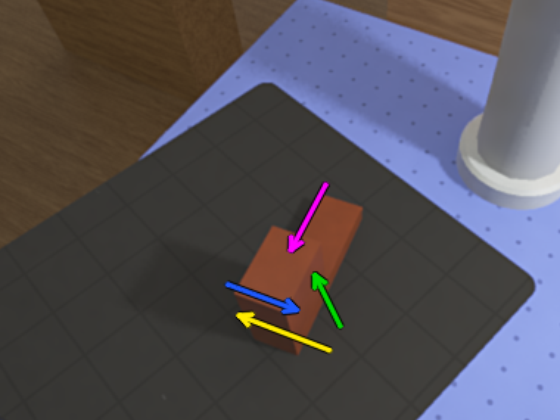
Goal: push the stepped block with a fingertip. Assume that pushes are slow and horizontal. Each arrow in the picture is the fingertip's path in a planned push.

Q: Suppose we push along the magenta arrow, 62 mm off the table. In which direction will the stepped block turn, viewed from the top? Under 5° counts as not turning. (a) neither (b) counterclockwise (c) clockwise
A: a
